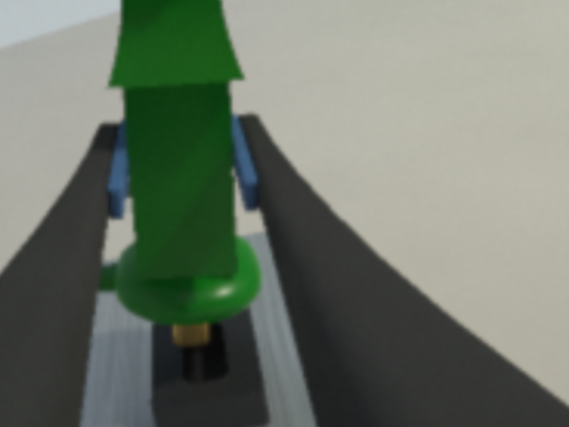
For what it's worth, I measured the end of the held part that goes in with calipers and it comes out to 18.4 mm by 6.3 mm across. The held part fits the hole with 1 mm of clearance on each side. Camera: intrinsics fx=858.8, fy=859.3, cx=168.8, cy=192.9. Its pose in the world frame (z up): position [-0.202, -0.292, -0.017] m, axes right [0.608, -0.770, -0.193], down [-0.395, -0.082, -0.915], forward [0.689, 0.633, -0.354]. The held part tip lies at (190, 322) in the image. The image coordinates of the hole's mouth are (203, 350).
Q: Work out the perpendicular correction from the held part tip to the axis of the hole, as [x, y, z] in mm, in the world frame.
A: [-2.9, -4.5, 0.0]
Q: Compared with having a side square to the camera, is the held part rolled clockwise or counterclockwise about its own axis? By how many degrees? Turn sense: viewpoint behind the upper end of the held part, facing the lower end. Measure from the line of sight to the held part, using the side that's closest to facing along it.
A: 0 deg
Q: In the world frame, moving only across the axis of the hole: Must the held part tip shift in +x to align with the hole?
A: No
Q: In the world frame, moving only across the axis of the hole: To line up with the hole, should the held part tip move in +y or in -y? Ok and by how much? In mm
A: -y, 4.5 mm
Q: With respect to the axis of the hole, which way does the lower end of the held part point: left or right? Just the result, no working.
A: Left
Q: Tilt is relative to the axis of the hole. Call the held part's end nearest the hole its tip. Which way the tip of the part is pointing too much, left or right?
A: It points too much to the left.
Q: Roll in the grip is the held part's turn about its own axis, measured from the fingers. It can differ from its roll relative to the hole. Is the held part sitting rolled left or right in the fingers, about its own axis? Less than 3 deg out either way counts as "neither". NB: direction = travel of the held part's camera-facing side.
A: neither
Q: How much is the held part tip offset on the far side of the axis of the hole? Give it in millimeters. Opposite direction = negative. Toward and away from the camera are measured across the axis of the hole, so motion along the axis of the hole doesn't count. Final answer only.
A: 5.2
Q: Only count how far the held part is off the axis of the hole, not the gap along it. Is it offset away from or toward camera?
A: Away
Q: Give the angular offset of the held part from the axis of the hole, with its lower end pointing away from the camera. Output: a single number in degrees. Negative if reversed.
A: -1
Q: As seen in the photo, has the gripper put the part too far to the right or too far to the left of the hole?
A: It has put it too far to the left.
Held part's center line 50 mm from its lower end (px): (175, 64)
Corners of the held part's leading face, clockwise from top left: (174, 302), (204, 301), (208, 345), (175, 347)
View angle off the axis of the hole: 59 deg
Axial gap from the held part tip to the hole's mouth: 3.5 mm
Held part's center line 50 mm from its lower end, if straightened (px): (136, 70)
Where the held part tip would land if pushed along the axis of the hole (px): (193, 338)
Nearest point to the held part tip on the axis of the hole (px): (200, 334)
